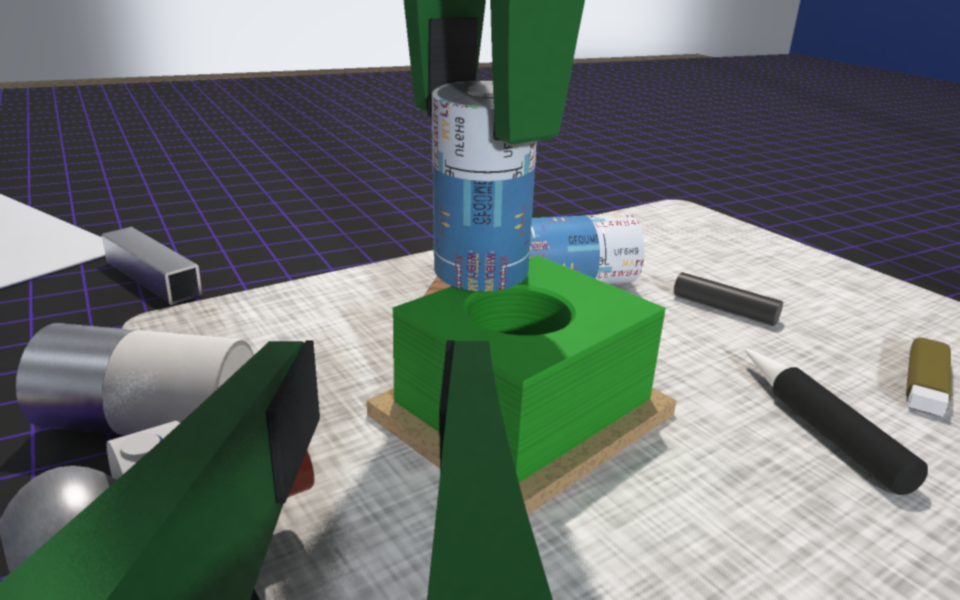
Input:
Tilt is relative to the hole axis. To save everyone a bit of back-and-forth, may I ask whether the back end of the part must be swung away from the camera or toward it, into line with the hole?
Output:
Away

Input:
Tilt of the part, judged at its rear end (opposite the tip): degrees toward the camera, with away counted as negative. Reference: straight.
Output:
4°

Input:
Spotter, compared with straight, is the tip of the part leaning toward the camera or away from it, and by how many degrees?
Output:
Away from the camera, 4°

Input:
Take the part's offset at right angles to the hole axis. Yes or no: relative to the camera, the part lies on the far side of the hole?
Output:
Yes

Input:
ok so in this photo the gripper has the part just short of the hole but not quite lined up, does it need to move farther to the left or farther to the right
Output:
farther to the right

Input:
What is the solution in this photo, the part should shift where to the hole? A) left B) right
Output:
B
